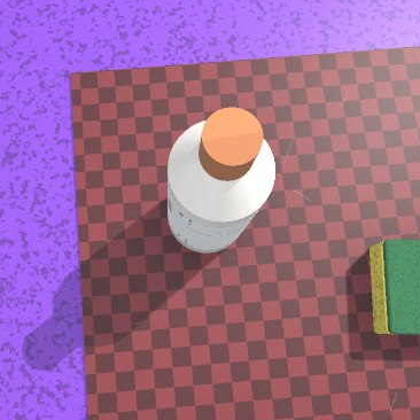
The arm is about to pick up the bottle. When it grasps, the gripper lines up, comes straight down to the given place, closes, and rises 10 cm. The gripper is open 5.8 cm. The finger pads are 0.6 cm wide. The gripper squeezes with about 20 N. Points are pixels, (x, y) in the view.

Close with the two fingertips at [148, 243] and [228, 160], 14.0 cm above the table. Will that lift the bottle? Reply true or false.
false
